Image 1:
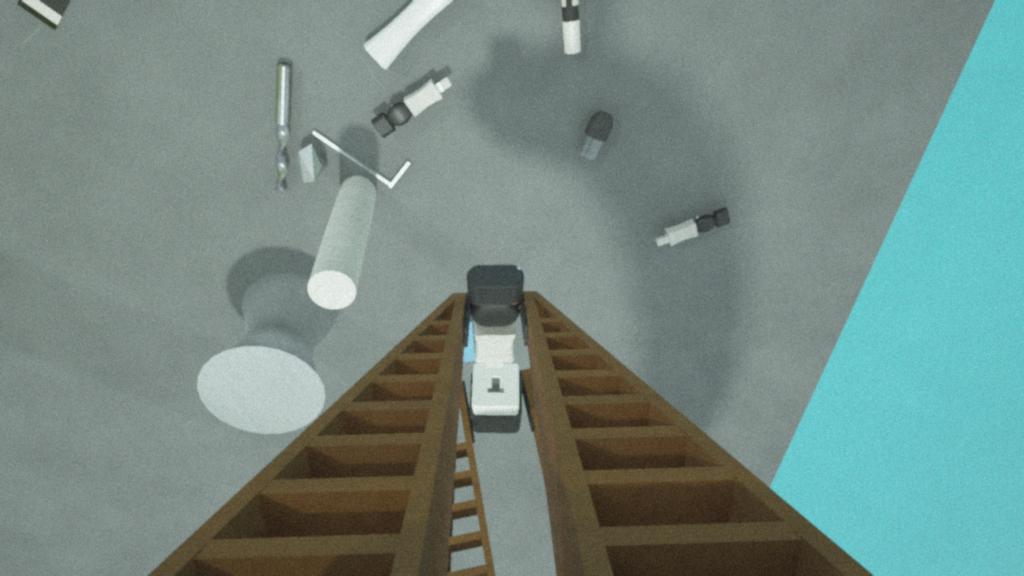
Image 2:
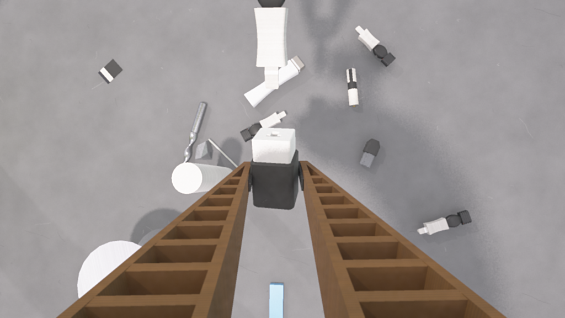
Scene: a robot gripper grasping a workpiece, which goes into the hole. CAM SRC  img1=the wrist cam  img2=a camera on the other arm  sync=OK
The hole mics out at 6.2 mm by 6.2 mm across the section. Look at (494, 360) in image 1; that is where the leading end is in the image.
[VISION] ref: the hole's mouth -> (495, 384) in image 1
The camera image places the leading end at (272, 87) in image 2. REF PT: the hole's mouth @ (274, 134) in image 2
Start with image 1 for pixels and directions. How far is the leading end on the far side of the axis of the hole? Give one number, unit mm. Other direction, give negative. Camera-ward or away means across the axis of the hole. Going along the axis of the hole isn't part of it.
2
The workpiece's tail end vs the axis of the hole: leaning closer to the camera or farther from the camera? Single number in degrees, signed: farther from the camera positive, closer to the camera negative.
1
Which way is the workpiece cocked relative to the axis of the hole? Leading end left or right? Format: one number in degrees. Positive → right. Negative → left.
-1
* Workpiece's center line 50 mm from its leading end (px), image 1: (495, 290)
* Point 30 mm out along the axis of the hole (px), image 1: (494, 355)
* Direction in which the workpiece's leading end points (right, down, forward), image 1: [-0.02, 0.48, 0.88]
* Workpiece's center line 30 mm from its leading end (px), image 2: (271, 11)
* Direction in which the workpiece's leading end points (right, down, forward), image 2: [0.01, 0.92, 0.40]
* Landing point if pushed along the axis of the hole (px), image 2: (274, 132)
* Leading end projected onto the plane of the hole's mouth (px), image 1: (494, 380)
